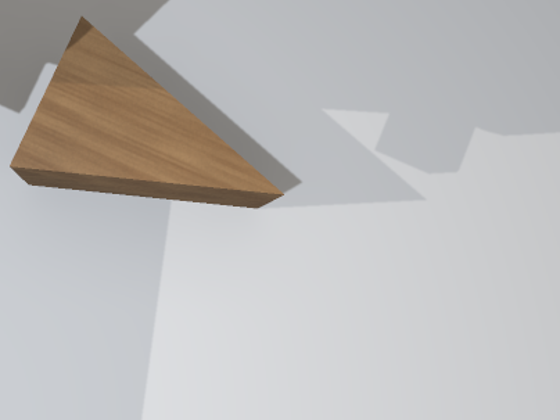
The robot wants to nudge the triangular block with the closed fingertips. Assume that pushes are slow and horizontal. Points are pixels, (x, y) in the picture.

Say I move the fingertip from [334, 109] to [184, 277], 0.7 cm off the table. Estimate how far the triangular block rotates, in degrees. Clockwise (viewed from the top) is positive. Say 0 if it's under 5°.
46
